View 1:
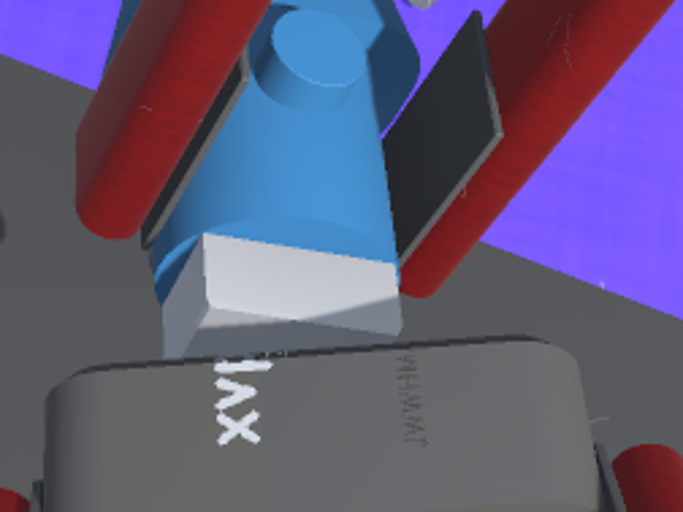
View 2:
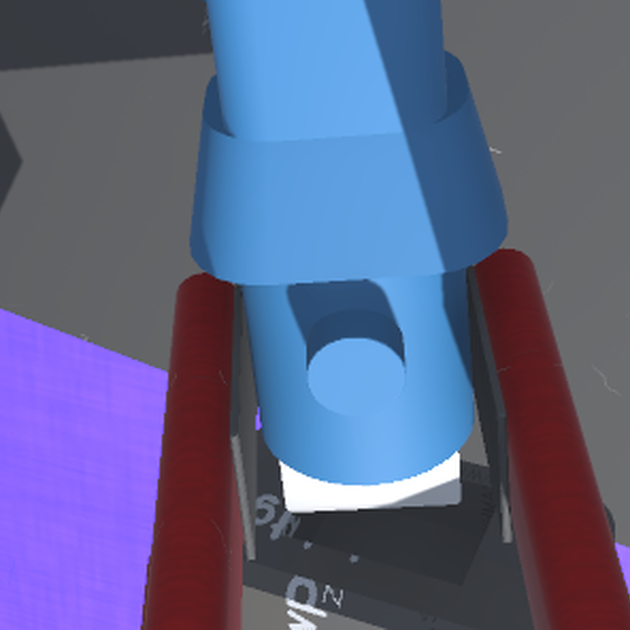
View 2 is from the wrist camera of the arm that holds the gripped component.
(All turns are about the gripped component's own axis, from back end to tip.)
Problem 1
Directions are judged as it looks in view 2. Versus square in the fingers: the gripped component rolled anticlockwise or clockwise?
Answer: Clockwise
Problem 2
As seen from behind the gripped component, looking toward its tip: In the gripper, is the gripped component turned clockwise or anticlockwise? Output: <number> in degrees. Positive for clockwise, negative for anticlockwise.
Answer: 2
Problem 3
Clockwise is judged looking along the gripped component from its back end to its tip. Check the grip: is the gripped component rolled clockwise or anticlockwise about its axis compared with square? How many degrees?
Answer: Clockwise, 2 deg
